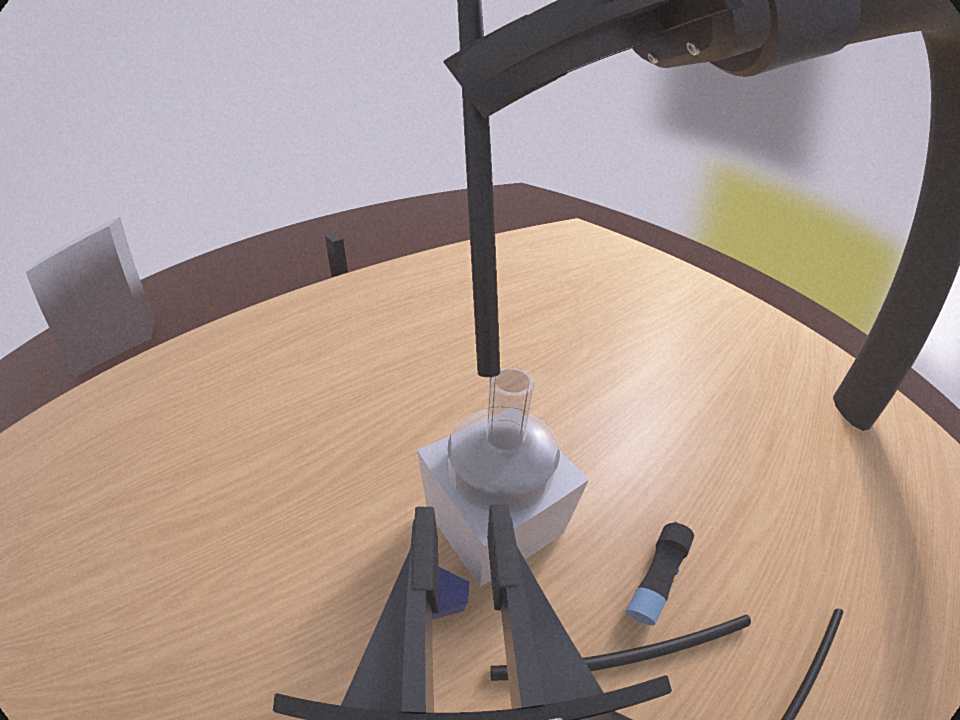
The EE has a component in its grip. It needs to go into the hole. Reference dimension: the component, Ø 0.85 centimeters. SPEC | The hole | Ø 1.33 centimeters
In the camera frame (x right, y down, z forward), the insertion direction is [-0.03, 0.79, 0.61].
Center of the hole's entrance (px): (512,380)
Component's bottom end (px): (488,372)
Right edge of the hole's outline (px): (529,381)
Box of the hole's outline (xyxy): [494, 369, 529, 392]
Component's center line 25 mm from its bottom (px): (485,306)
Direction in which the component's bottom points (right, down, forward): [0.05, 0.93, 0.37]
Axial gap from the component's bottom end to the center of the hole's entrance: 3.3 mm
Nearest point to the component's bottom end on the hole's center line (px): (512,373)
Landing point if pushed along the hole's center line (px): (488,379)
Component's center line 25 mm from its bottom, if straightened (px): (492,314)
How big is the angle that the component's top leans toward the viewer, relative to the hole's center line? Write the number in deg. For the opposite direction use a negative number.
-16
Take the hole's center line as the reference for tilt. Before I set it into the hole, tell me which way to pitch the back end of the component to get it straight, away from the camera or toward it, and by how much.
Toward the camera by 16°
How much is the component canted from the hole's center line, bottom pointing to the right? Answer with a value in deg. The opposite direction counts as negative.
6
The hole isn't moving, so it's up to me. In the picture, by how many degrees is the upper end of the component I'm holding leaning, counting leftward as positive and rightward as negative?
6°
